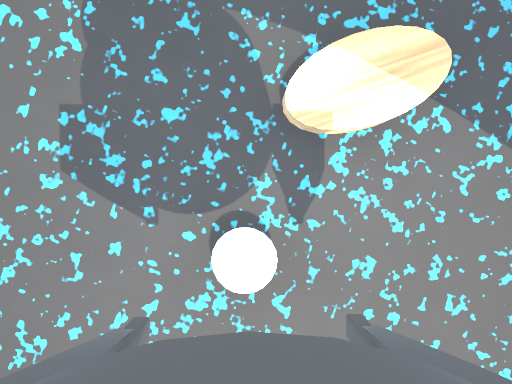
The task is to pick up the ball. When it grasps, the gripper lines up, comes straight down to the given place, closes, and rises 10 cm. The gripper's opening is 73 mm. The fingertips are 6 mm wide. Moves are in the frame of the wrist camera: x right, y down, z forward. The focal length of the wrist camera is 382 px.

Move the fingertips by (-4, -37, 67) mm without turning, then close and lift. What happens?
The fingers miss it, and close on air.
